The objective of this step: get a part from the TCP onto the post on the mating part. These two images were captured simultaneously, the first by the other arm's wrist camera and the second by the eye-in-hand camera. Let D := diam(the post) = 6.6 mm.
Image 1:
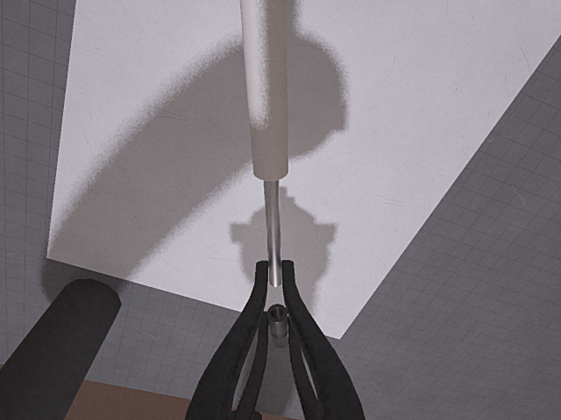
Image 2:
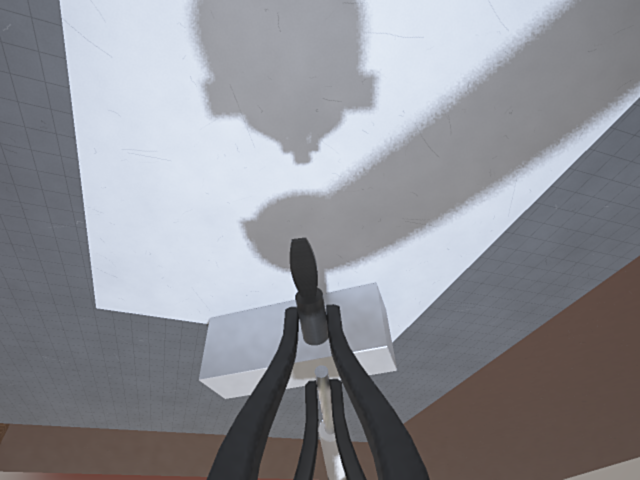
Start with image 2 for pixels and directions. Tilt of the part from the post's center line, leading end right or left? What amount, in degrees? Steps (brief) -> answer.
Leading end at (316, 336)
30 mm back along its center line: (306, 280)
If it were straight, that would be at (309, 290)
The difference has a component of 1.4 px left
At about 2.55 px/mm, that's 1.4 / 2.55 = 0.5 mm
Its tail end leans asin(0.5 / 30) = 1° that way, so its leading end points right
Final answer: 1° right
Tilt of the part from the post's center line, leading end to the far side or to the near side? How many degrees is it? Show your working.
If it were straight, the part would be seen about 35° from end-on
It's seen about 47° from end-on
Its tail end leans 47 - 35 = 12° to the far side, so its leading end points to the near side
Final answer: 12° to the near side
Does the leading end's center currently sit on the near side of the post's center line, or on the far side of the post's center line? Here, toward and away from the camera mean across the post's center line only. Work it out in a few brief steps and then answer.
Image 2: leading end at (316, 336), post at (321, 371)
Image 1: leading end at (277, 312), post at (275, 281)
Let g be the gap along the axis, d the offset away from image 2's camera, and s the offset to the right in image 2
s ≈ 0.2 mm
In image 2 it looks 14.7 mm out along the axis: 0.51 g + 0.86 d = 14.7
In image 1 it looks 17.2 mm out along the axis: 0.68 g - 0.73 d - 0.09 s = 17.2
Solving: g = 26.7 mm, d = 1.3 mm
Final answer: Far side
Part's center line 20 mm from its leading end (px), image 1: (279, 328)
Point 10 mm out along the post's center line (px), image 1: (276, 294)
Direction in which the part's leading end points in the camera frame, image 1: [-0.06, -0.68, -0.73]
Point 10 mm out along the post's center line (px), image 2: (319, 360)
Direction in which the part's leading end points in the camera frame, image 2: [0.13, 0.86, 0.49]
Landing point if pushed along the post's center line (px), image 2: (321, 368)
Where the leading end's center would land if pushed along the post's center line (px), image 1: (275, 280)
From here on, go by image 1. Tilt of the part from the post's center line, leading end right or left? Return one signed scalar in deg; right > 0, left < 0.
-2
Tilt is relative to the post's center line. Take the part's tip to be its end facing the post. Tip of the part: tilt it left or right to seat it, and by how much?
Right by 2°
